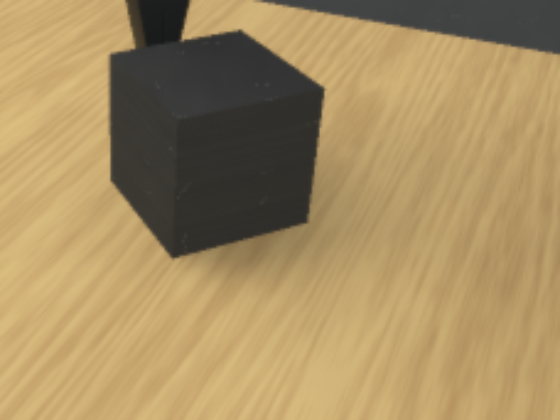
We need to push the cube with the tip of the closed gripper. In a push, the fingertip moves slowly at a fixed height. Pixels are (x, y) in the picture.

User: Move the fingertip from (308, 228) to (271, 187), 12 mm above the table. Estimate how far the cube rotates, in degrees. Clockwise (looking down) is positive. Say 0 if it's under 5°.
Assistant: -9
